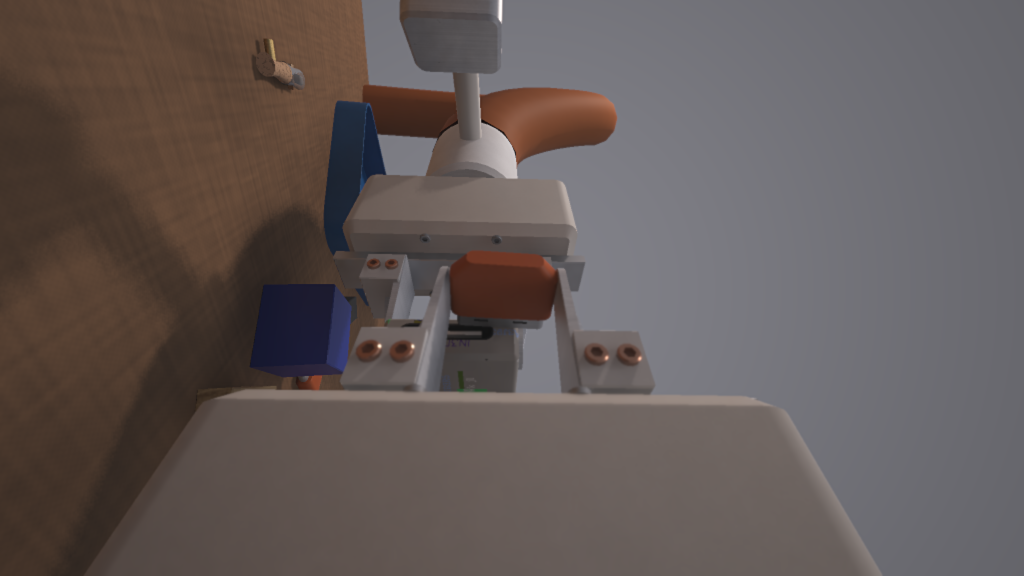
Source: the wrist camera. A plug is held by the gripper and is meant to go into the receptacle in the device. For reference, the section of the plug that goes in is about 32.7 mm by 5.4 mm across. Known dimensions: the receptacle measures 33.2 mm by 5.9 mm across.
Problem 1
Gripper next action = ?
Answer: Swing the plug's back end 2 degrees left and 3 degrees towards the camera, pivoting on its leading end. Shift the plug 20.3 mm left and 2.2 mm towards the camera. Then slide it straight in.
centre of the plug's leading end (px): (500, 322)
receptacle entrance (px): (446, 331)
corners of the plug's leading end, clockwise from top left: (458, 315), (541, 319), (542, 330), (456, 325)
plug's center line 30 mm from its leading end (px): (505, 258)
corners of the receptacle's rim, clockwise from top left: (403, 325), (490, 325), (490, 338), (400, 337)
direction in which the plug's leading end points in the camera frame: [-0.08, 0.76, 0.65]
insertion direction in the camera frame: [-0.04, 0.72, 0.69]
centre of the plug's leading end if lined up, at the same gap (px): (446, 330)
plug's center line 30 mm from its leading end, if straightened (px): (502, 261)
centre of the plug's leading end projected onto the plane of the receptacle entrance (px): (500, 323)
